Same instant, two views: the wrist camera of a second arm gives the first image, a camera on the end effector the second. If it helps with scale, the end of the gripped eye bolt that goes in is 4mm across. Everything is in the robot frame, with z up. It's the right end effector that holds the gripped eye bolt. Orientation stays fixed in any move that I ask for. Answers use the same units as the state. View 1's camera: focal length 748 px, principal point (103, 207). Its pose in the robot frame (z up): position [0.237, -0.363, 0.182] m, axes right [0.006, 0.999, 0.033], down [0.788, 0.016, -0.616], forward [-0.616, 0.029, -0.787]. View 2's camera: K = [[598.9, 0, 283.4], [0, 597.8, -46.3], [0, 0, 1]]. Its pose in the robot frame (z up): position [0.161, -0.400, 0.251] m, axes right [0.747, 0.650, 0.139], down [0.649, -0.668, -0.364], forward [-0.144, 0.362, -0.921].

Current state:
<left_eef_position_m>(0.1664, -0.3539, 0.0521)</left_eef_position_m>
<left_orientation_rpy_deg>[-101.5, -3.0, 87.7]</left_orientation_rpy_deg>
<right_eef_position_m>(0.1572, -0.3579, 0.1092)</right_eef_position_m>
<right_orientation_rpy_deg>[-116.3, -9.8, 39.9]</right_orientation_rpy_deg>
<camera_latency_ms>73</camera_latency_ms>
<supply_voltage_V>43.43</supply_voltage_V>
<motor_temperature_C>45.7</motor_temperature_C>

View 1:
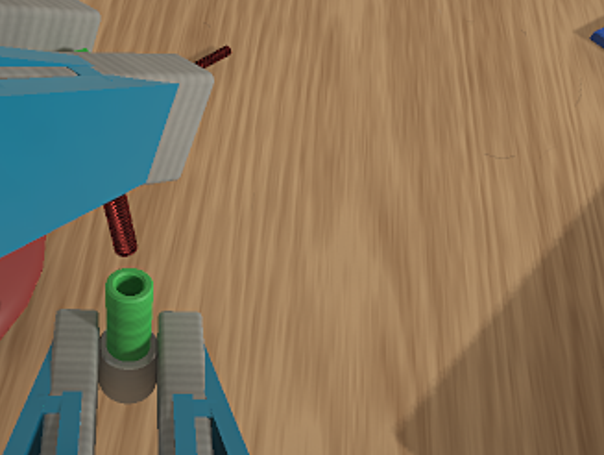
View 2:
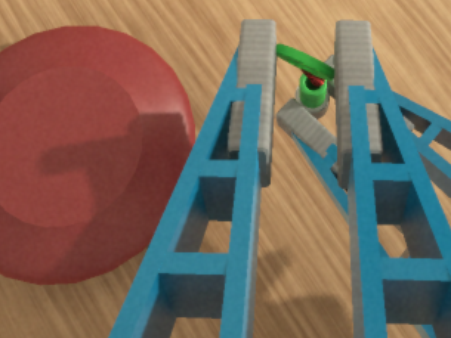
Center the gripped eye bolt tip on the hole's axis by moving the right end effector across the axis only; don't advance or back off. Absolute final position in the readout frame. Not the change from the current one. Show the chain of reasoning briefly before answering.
Now at (0.1572, -0.3579, 0.1092)
Move by (-0.0023, 0.0008, -0.0004)
x: 0.1572 - 0.0023 = 0.1549
y: -0.3579 + 0.0008 = -0.3571
z: 0.1092 - 0.0004 = 0.1088
Answer: (0.1549, -0.3571, 0.1088)
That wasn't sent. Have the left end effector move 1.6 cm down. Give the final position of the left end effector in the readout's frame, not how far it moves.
(0.1664, -0.3539, 0.0361)
